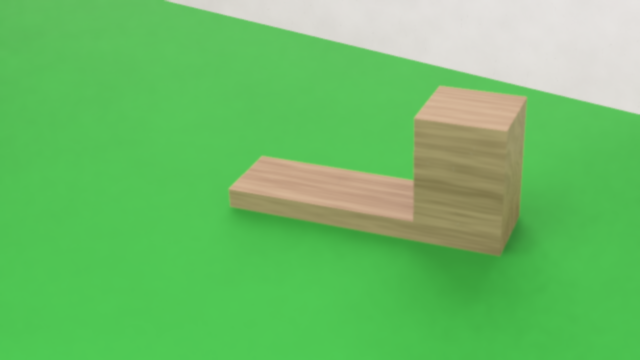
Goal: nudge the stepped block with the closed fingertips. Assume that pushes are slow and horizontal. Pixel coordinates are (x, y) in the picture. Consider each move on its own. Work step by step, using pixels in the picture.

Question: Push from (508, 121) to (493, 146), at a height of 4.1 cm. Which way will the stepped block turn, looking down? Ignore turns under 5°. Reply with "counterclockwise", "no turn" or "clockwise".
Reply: Center of mass: (430, 177)
Looking along the push, its line passes 2.8 cm left of the center of mass.
Pushing on the left turns it clockwise.
Answer: clockwise

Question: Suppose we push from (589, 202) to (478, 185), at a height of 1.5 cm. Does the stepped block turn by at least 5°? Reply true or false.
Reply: Center of mass: (430, 177)
Looking along the push, its line passes 1.8 cm right of the center of mass.
Pushing on the right turns it counterclockwise.
Answer: true
